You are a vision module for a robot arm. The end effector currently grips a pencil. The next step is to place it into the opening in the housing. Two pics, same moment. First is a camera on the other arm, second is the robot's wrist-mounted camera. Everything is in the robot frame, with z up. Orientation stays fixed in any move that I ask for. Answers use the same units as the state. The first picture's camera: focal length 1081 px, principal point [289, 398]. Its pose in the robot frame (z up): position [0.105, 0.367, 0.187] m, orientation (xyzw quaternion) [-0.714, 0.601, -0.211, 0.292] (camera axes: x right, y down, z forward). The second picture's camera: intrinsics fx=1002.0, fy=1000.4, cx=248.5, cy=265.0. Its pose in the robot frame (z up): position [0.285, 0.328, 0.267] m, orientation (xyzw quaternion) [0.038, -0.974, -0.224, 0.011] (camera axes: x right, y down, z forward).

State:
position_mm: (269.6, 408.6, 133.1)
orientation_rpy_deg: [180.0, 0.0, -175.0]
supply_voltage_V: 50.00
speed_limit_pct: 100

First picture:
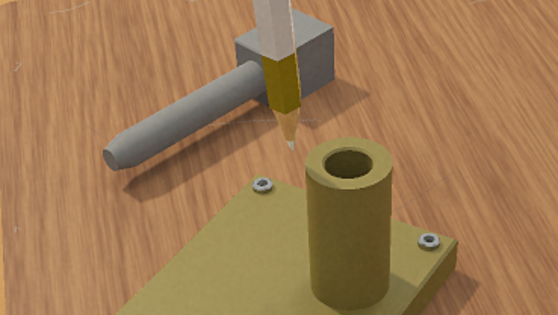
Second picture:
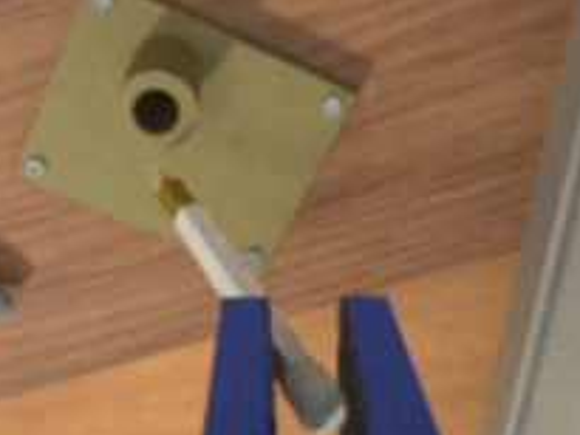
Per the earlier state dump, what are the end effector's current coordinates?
(269.6, 408.6, 133.1)

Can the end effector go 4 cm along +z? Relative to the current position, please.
(0.0, 0.0, 40.0)

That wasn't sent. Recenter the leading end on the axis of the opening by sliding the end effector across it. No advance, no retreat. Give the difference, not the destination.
(0.4, -12.5, 0.0)
